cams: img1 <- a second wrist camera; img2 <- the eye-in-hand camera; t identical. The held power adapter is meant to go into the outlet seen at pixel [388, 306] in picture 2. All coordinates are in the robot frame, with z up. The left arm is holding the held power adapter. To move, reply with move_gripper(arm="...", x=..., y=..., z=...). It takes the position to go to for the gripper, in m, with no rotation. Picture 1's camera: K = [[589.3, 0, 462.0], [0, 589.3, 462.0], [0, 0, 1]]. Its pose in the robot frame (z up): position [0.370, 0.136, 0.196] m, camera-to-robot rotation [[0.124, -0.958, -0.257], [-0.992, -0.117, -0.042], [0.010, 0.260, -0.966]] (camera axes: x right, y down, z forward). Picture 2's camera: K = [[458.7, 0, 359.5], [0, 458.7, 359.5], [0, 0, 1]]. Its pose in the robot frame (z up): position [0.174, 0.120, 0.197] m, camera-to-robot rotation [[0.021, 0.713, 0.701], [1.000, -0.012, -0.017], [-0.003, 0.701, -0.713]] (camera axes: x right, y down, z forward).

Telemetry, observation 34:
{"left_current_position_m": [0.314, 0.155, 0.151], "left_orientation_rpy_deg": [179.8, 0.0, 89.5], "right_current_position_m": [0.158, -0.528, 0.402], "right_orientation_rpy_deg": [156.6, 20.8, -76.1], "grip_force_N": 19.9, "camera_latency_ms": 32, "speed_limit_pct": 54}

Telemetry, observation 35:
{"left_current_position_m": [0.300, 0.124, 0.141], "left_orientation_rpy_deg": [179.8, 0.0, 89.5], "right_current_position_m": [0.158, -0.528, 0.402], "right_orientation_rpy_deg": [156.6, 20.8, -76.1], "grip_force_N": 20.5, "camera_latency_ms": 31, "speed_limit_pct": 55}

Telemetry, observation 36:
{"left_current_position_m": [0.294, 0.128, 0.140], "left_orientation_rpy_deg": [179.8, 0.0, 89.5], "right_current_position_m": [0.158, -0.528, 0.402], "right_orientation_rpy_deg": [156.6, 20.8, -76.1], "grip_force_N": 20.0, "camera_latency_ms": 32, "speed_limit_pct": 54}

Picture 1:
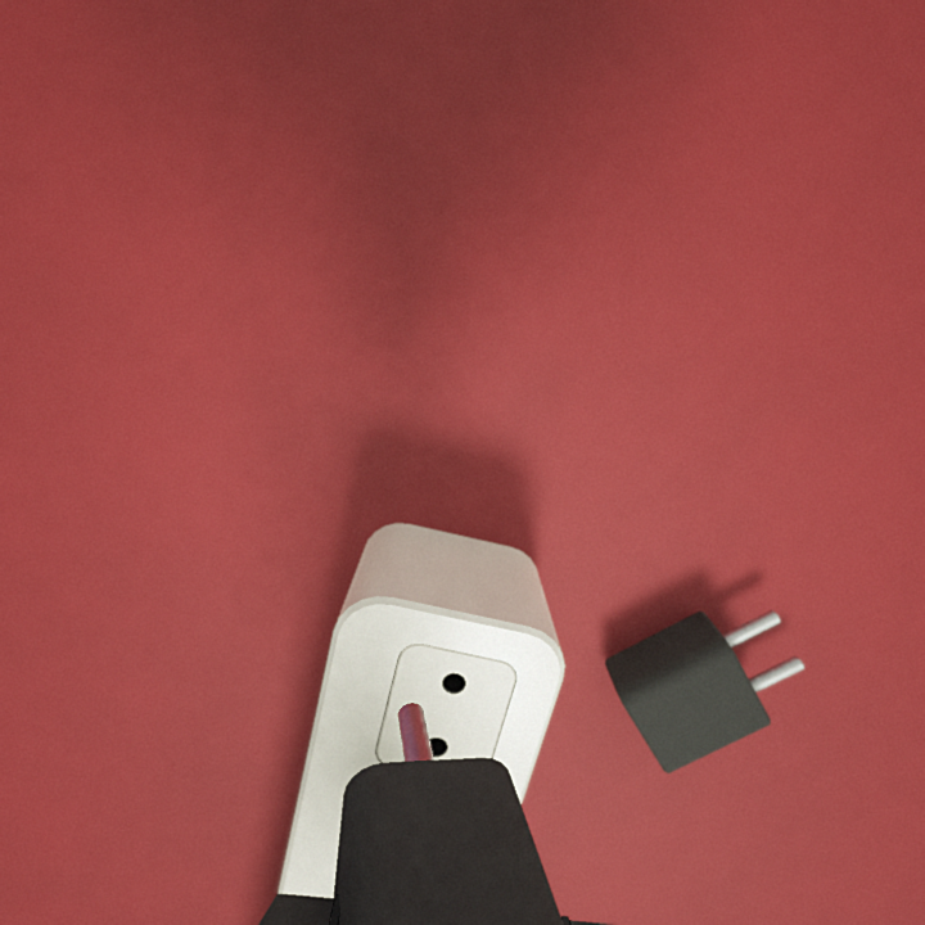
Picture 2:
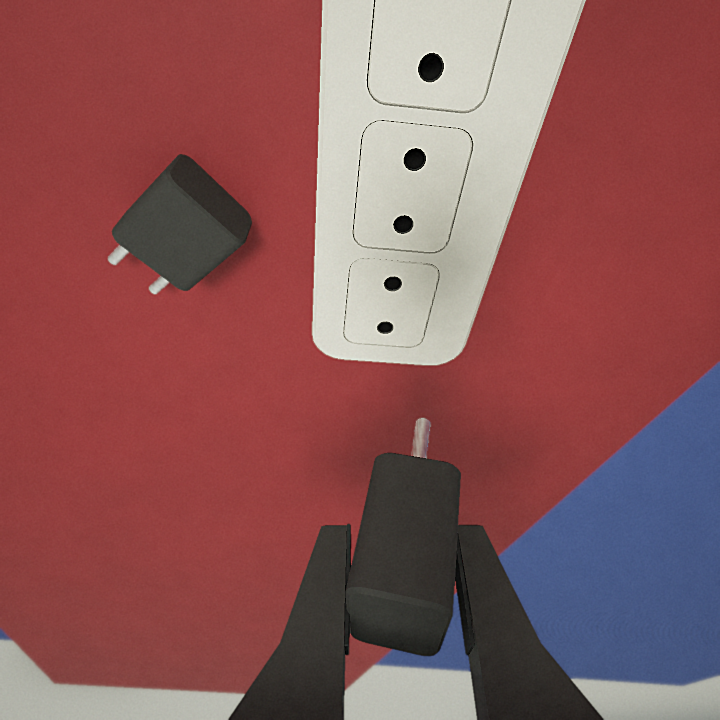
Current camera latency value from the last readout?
32 ms

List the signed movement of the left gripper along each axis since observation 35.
[-0.006, 0.004, -0.001]

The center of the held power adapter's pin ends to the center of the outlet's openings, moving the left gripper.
move_gripper(arm="left", x=0.272, y=0.119, z=0.100)
